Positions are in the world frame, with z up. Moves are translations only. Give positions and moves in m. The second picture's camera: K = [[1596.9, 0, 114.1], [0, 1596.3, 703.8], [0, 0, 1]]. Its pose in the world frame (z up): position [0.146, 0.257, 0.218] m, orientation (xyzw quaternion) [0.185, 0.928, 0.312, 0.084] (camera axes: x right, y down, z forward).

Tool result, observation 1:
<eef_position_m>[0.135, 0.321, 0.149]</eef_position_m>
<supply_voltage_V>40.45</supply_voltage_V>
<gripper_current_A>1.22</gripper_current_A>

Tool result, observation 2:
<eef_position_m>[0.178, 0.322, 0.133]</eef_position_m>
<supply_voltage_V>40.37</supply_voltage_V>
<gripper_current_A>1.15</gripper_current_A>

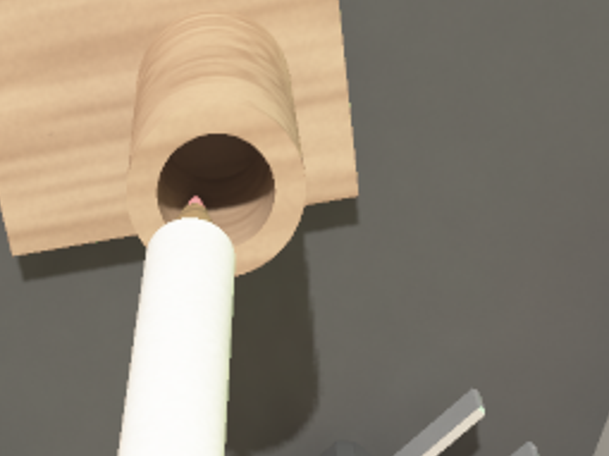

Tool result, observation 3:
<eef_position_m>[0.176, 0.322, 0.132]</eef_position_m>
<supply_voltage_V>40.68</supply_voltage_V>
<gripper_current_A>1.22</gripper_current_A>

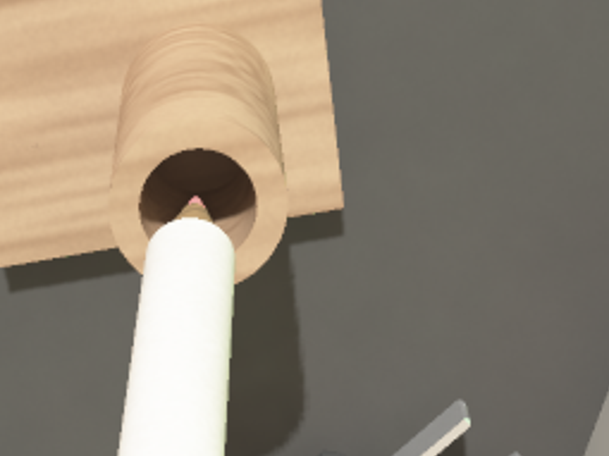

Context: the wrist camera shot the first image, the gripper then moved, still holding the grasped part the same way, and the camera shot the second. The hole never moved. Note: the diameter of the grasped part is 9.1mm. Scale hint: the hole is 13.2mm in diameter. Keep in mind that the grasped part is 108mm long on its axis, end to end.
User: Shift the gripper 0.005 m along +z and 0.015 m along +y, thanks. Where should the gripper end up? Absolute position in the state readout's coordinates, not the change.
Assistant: [0.176, 0.337, 0.137]
